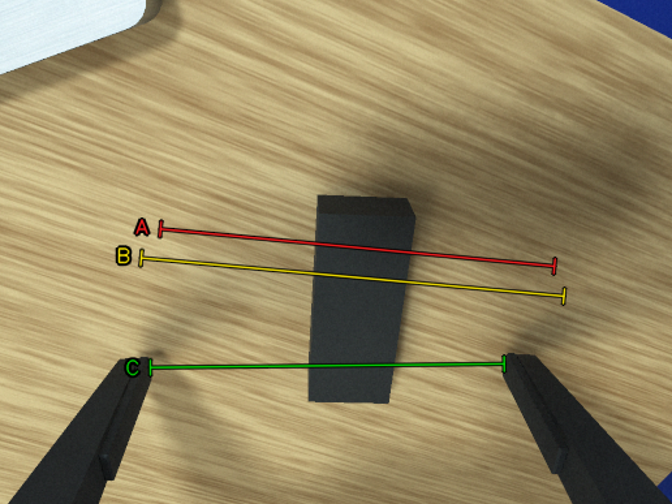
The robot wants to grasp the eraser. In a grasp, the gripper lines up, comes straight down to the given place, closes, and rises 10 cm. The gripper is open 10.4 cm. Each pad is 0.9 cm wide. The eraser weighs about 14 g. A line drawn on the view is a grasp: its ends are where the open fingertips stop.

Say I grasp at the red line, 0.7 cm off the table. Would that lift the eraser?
Yes
